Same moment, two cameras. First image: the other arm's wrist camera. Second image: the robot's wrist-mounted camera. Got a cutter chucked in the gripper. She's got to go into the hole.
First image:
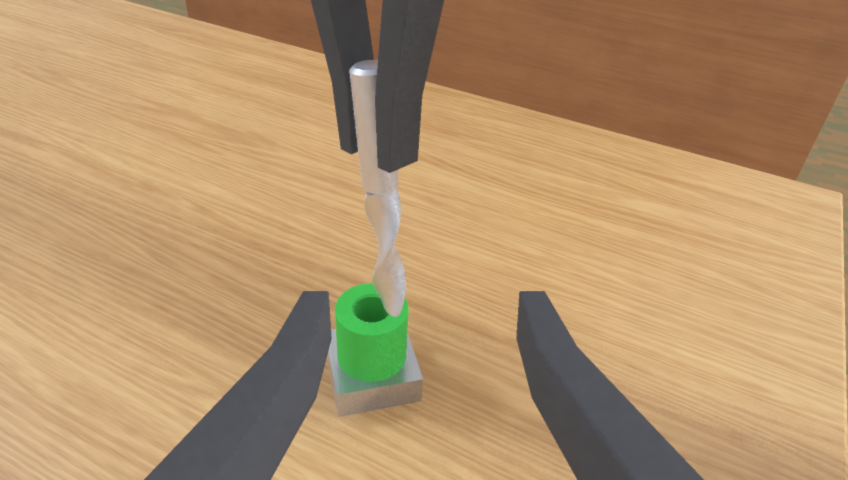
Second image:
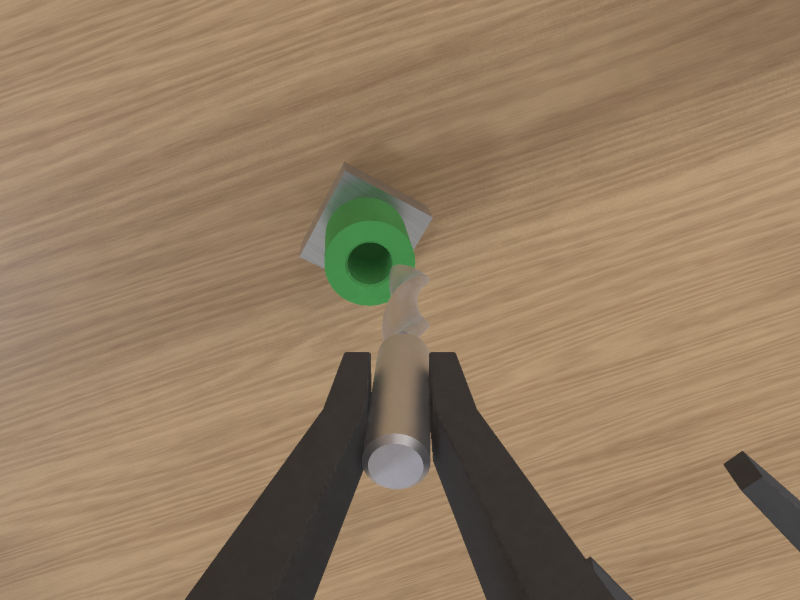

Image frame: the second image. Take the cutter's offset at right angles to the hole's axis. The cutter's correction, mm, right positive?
-11 mm
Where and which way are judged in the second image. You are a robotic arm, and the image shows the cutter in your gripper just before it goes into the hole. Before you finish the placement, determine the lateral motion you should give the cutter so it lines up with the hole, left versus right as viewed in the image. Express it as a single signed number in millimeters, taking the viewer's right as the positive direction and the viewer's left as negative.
-11 mm
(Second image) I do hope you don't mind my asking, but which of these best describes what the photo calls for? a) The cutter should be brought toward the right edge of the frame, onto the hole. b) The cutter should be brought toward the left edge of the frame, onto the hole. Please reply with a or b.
b
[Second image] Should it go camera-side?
Yes.
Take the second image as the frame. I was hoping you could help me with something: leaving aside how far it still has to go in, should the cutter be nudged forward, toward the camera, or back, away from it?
forward
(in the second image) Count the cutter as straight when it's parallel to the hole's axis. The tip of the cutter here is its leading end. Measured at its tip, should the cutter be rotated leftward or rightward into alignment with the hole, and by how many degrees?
Leftward, 8°
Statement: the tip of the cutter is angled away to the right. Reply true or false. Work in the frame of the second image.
true
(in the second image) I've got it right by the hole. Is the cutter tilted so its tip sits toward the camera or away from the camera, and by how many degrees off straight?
Tip away from the camera, 2°
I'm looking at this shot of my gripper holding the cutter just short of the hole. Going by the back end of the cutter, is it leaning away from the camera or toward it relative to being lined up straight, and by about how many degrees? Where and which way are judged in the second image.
Toward the camera, 2°
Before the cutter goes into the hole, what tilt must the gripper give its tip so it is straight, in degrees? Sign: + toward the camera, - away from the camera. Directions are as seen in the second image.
+2°
